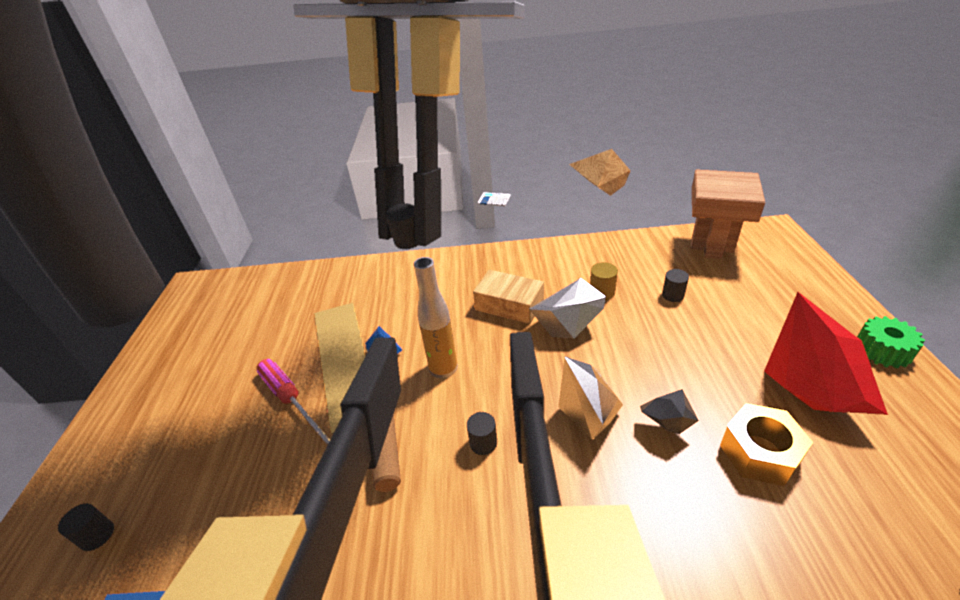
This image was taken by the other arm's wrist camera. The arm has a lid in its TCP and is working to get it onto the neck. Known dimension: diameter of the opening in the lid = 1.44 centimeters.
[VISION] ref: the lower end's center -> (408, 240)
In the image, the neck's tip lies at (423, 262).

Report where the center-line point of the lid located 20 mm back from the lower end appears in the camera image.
(401, 213)
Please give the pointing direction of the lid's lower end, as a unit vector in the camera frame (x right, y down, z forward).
[0.11, 0.71, 0.69]
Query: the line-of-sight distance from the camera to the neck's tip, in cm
31.3 cm
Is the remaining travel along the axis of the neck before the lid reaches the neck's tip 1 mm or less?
no
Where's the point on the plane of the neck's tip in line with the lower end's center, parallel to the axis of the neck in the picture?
(413, 261)
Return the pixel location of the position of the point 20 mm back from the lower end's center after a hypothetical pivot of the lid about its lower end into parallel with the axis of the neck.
(402, 211)
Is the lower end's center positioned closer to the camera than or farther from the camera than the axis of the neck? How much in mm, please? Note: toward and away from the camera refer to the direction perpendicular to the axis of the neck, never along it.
farther, 3.4 mm
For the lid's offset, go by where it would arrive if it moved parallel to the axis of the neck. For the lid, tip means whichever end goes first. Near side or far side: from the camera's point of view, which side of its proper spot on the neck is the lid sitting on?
Far side
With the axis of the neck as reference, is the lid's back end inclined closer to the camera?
yes
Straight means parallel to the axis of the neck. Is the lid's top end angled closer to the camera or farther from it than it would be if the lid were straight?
It's angled closer to the camera.
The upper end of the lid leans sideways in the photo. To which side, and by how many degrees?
Left, 3°
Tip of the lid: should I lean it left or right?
Left.
